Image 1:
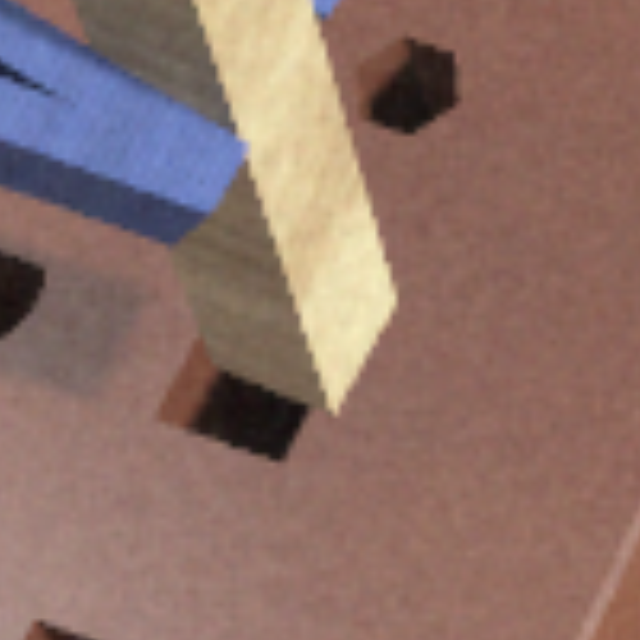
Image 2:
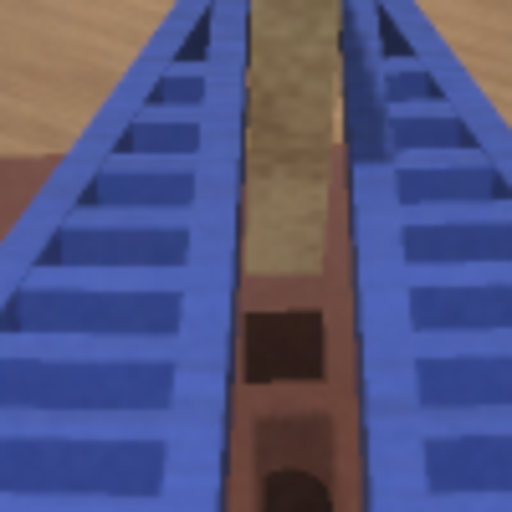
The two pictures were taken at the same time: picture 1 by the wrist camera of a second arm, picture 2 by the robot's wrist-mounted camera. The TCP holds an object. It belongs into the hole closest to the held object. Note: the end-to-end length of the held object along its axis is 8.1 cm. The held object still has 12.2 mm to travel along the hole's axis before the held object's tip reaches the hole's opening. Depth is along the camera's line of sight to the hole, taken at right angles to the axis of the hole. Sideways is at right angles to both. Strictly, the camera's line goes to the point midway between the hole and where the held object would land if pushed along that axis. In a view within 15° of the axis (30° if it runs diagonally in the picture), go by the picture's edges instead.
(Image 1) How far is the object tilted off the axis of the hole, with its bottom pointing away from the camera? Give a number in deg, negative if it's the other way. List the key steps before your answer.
If it were straight, the object would be seen about 28° from end-on
It's seen about 23° from end-on
Its rear end leans 28 - 23 = 5° towards the camera, so its bottom points away from the camera
So: +5

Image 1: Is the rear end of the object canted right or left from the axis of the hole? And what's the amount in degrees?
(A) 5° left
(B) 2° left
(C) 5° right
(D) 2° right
D

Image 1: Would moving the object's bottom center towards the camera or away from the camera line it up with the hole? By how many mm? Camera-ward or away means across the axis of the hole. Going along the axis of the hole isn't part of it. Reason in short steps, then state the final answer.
Image 1: bottom at [305, 332], hole at [250, 379]
Image 2: bottom at [284, 243], hole at [283, 346]
Let g be the gap along the axis, d the offset away from image 1's camera, and s the offset to the right in image 1
s ≈ 4.2 mm
In image 1 it looks 1.2 mm out along the axis: 0.47 g + 0.88 d - 0.01 s = 1.2
In image 2 it looks 11.4 mm out along the axis: 0.45 g - 0.68 d + 0.58 s = 11.4
Solving: g = 12.2 mm, d = -5.1 mm
So: away, 5.1 mm

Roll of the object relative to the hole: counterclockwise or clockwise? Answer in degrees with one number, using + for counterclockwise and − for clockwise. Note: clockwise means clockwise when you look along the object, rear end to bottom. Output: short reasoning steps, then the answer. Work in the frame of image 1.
Across its bottom, its midline runs from [245, 307] to [365, 358]
Matched to the hole, that would run from [243, 309] to [366, 356]
So it's rolled about 2° clockwise
So: -2
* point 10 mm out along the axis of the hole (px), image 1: [218, 310]
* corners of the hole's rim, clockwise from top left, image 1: [219, 296], [347, 340], [282, 464], [153, 418]
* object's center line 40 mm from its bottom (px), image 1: [212, 55]
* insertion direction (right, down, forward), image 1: [0.01, 0.51, 0.86]
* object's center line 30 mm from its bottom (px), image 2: [291, 69]
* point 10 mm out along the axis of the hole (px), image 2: [283, 305]
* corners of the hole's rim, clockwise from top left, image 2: [242, 312], [323, 309], [326, 380], [243, 383]
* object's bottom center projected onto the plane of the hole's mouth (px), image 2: [284, 295]
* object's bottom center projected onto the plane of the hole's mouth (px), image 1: [342, 416]
